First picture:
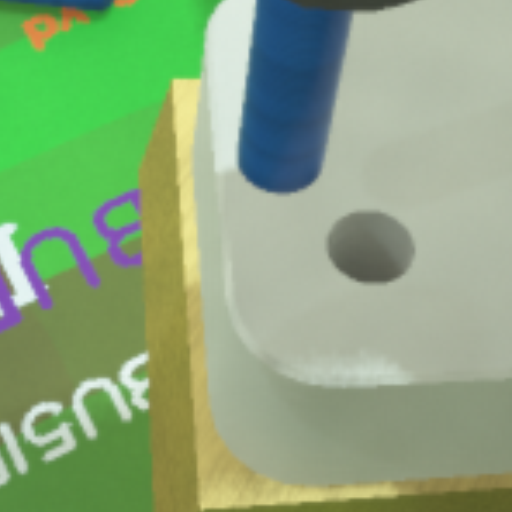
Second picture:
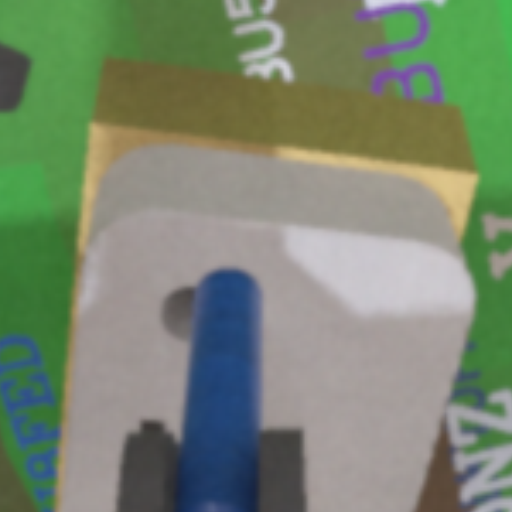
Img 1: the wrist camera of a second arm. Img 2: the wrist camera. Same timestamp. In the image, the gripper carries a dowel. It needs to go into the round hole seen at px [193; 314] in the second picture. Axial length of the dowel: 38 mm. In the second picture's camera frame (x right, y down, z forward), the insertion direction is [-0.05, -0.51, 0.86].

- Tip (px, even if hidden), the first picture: (279, 162)
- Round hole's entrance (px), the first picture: (370, 246)
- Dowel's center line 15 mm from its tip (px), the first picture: (298, 46)
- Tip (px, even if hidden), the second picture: (228, 294)
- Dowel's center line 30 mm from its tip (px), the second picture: (219, 477)
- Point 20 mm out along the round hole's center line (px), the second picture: (191, 424)
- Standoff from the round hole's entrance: 9 mm
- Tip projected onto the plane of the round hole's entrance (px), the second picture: (227, 252)
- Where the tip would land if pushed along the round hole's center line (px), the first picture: (268, 223)
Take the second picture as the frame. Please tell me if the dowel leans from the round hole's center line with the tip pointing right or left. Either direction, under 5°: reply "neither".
neither
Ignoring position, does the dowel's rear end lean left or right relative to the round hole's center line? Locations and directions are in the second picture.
Left
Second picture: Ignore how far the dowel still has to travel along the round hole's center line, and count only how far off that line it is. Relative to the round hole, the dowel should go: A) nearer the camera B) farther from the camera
B
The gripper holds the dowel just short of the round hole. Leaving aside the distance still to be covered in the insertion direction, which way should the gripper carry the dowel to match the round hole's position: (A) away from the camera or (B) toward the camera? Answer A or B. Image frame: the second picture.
A
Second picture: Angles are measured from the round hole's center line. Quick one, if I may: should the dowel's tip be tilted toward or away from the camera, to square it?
Toward
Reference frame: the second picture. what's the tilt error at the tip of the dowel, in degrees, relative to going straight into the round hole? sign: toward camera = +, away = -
-1.6°
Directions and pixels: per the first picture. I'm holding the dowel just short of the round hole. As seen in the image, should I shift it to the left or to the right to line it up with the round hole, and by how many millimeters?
To the right, 9 mm
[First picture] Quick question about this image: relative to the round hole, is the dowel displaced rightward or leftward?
It's displaced leftward.
